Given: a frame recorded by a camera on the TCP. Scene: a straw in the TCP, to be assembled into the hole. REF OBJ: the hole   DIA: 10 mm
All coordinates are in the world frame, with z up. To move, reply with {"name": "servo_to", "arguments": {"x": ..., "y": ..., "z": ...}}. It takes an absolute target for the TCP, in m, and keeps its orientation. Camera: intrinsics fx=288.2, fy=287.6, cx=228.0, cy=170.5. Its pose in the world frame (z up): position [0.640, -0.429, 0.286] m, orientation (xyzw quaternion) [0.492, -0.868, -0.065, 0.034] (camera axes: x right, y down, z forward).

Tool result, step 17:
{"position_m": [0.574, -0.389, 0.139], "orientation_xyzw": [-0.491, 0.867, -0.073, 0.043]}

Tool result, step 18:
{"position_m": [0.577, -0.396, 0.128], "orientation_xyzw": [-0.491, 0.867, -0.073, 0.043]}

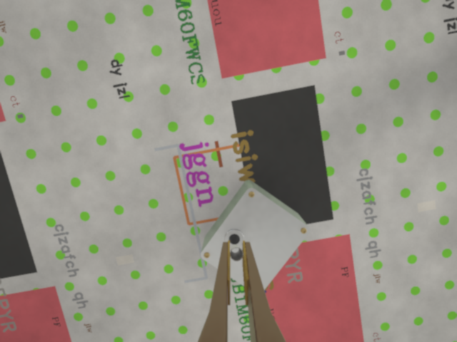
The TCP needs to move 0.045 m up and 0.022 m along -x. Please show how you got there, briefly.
Now at [0.577, -0.396, 0.128]
Move by [-0.022, 0.000, 0.045]
x: 0.577 - 0.022 = 0.555
y: -0.396 + 0.000 = -0.396
z: 0.128 + 0.045 = 0.173
=> {"name": "servo_to", "arguments": {"x": 0.555, "y": -0.396, "z": 0.173}}
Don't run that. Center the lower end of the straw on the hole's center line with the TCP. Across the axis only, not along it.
{"name": "servo_to", "arguments": {"x": 0.581, "y": -0.398, "z": 0.128}}
